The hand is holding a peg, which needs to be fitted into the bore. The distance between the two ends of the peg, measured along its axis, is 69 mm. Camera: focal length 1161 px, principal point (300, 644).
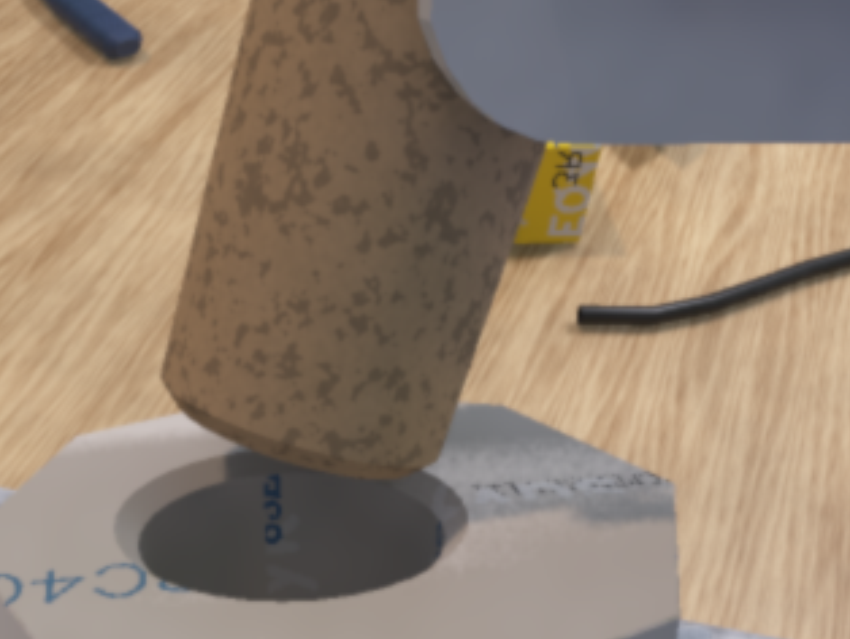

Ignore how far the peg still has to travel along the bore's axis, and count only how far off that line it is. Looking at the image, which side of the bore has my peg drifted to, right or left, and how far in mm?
Right, 0.7 mm

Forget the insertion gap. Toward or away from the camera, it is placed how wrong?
Too far away from the camera

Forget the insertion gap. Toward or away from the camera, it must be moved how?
Toward the camera

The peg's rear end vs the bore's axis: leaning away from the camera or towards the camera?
Away

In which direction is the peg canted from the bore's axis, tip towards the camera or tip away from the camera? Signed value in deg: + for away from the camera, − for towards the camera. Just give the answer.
-8.0

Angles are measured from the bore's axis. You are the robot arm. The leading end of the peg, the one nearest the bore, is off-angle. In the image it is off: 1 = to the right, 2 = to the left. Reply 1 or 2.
2

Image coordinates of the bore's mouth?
(290, 514)

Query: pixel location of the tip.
(295, 433)

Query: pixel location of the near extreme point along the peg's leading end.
(302, 466)

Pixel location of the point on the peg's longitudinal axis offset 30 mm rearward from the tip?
(393, 97)

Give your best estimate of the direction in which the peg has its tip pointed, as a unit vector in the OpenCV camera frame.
[-0.28, 0.88, 0.38]

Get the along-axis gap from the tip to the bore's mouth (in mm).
5.2 mm

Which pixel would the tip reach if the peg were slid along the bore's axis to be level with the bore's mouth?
(296, 483)

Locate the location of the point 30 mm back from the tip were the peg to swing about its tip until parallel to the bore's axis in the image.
(286, 84)
